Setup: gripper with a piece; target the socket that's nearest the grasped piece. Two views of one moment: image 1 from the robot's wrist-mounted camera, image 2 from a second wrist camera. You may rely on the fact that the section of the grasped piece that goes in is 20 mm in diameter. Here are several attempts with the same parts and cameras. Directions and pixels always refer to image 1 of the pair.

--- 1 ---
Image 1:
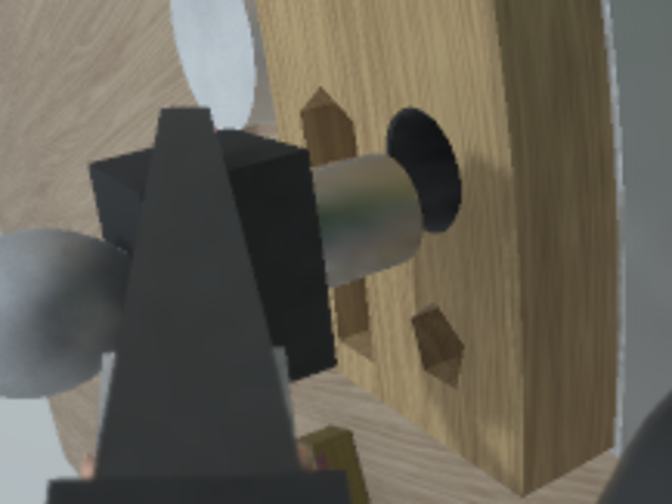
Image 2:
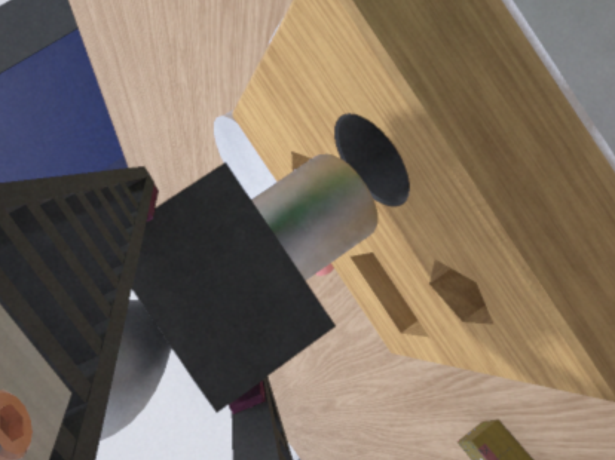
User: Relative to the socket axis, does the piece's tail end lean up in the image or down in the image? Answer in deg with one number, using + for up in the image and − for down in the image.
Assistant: 0

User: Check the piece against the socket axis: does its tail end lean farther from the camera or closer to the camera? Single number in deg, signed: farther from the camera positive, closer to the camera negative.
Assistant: 0

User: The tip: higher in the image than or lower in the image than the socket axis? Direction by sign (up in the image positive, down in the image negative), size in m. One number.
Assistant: -0.0046

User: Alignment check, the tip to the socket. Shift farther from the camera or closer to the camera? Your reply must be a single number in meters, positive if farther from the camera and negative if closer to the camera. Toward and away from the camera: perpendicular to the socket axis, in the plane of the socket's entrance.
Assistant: +0.0057

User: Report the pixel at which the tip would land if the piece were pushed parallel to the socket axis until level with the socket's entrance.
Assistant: (444, 189)

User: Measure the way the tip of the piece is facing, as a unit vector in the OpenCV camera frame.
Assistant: [0.94, -0.24, 0.26]

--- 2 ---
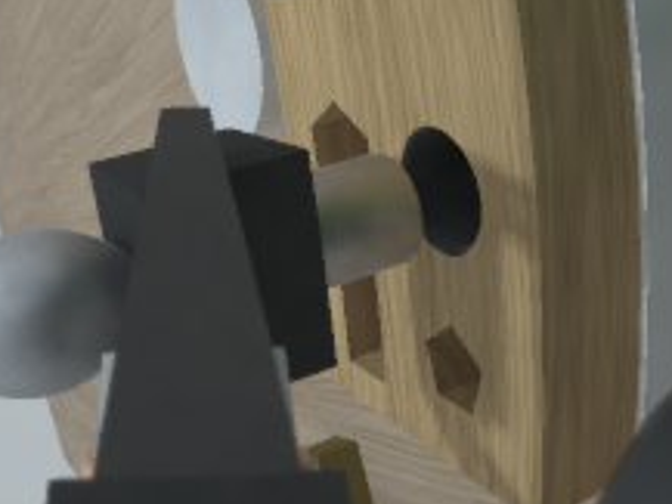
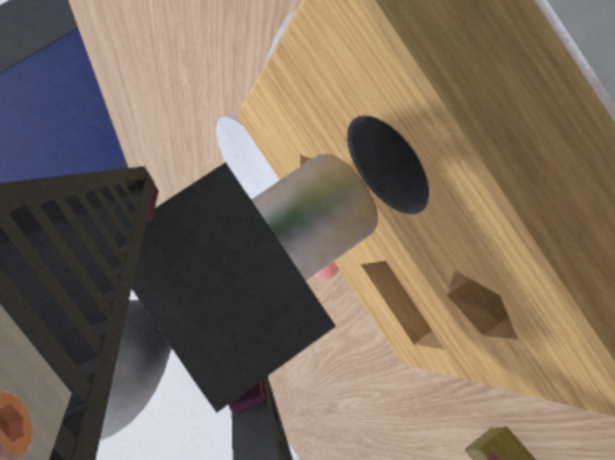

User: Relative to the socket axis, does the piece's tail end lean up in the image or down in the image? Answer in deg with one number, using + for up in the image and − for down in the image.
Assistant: 0

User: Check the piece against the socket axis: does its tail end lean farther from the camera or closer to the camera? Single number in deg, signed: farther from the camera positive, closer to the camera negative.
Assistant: 0

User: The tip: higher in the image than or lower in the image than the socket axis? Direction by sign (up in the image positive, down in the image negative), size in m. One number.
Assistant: 0.0000

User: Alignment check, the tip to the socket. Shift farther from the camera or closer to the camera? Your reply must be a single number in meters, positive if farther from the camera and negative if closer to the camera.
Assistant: 0.0000

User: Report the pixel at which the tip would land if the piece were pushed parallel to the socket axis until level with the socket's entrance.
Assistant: (439, 191)

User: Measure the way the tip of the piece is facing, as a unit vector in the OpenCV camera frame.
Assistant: [0.94, -0.24, 0.26]

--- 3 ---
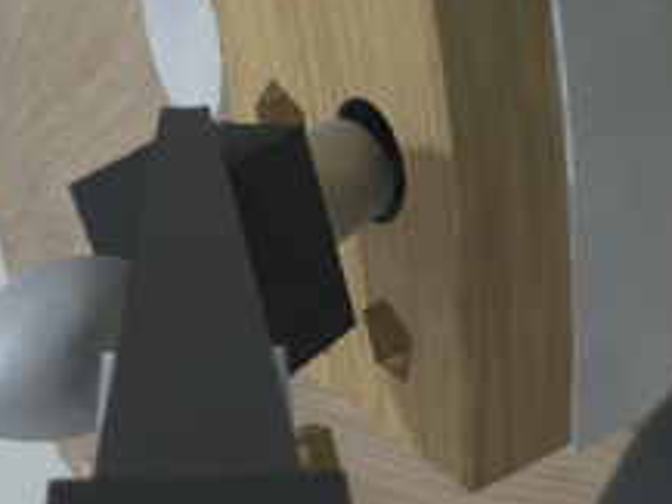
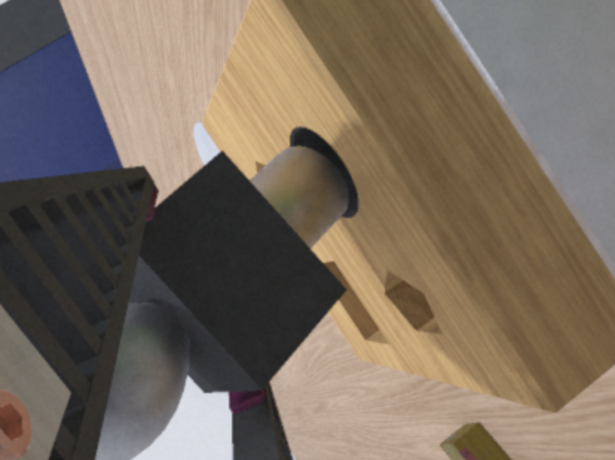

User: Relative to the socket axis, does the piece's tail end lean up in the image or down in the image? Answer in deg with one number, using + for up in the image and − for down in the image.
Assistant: -13

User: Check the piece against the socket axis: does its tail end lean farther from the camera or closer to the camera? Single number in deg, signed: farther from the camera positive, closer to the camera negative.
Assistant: -14

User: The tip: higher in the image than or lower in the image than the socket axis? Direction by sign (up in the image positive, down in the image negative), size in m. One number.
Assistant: -0.0003

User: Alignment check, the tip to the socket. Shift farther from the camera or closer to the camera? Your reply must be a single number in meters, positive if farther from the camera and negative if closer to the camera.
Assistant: -0.0001

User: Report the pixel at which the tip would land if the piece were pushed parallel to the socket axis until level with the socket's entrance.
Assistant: (367, 163)

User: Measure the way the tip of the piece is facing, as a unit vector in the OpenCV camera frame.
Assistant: [0.77, -0.42, 0.48]

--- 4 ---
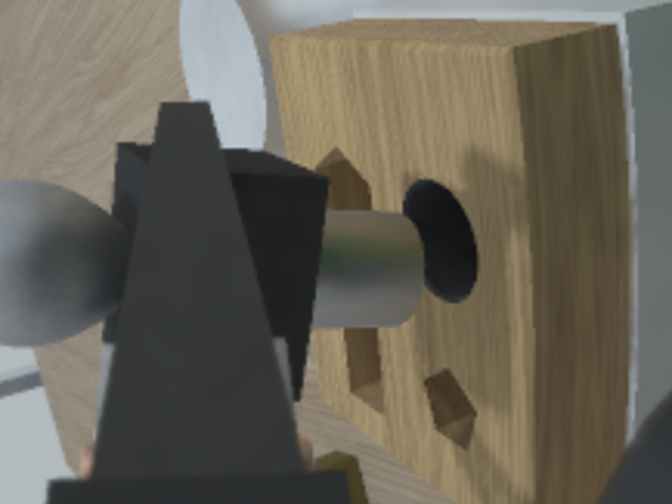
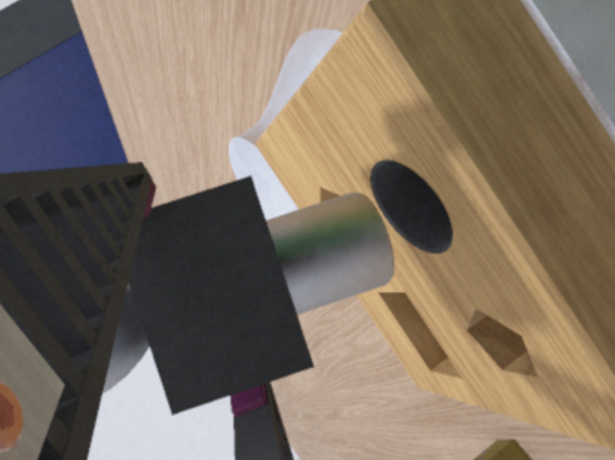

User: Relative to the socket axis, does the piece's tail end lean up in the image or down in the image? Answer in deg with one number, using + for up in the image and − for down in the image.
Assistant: +17

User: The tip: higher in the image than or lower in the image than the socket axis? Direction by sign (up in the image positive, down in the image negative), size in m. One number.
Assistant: -0.0023

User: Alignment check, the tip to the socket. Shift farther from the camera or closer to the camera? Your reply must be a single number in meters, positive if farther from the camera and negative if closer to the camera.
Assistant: +0.0064

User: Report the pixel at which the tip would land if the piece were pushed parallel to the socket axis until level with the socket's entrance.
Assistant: (459, 246)

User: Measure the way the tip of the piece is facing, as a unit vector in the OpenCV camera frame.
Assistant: [0.98, 0.04, 0.21]

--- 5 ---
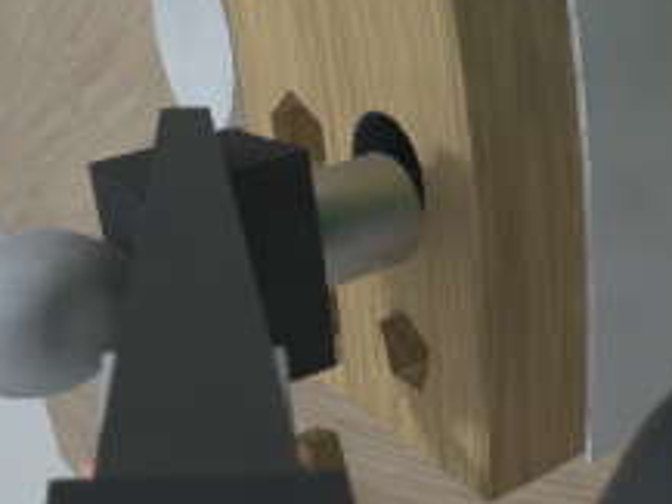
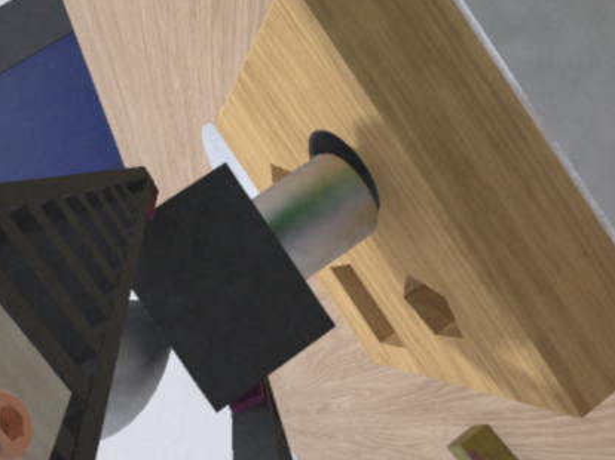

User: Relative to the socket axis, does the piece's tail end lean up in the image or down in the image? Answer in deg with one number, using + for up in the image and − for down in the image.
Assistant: 0

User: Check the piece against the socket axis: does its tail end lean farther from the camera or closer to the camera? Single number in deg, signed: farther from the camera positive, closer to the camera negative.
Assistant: 0

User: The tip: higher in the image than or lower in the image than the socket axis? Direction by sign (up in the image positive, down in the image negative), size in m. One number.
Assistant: -0.0058

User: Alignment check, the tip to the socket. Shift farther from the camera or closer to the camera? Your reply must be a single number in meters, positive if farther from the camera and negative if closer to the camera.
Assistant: +0.0077

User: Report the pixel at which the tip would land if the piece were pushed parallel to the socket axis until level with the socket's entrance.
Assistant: (416, 199)

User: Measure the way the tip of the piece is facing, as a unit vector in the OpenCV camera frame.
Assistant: [0.94, -0.24, 0.26]

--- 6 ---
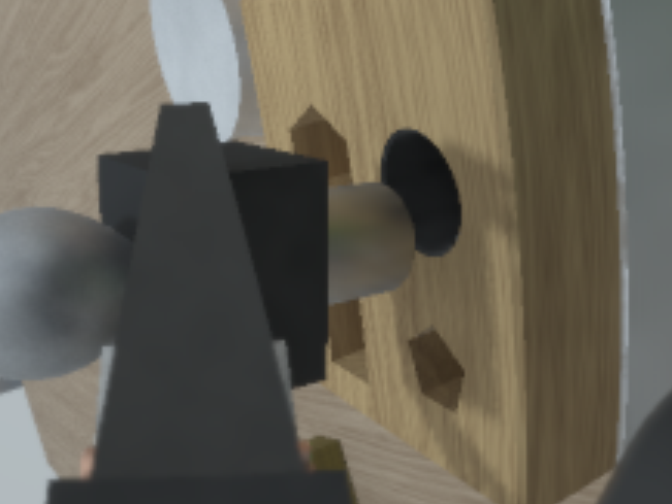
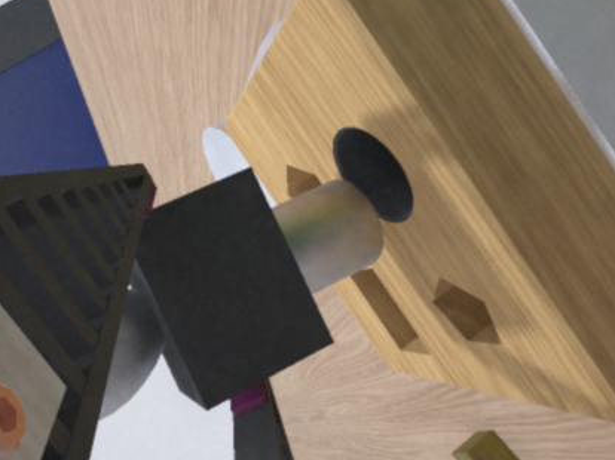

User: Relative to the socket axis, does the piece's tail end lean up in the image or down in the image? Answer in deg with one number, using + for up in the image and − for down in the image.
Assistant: +8

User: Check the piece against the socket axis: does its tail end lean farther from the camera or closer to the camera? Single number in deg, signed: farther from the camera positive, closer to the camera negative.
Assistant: -7

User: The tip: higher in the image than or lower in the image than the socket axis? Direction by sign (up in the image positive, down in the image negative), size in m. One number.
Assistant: -0.0051

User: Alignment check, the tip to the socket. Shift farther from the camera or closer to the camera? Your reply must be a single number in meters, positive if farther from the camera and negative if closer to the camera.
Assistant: -0.0031

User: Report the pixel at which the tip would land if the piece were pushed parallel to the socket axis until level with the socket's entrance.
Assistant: (419, 222)

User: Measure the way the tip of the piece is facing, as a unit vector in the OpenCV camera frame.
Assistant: [0.92, -0.10, 0.37]
